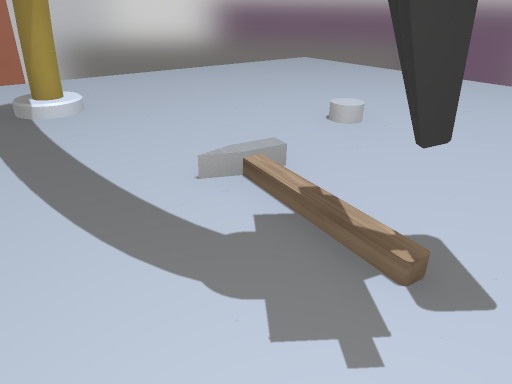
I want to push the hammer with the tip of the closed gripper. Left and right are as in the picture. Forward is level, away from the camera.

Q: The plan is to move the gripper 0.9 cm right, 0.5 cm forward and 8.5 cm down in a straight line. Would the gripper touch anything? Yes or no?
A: Yes
